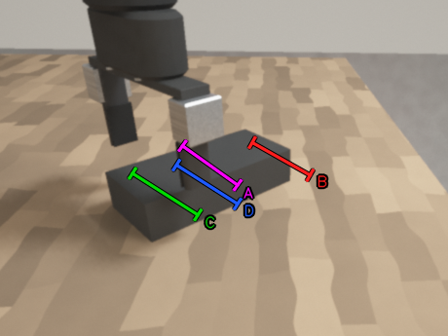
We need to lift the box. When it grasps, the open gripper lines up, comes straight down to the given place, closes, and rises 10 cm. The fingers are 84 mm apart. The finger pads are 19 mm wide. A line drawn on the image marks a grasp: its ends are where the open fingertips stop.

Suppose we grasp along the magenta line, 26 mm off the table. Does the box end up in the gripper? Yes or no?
Yes
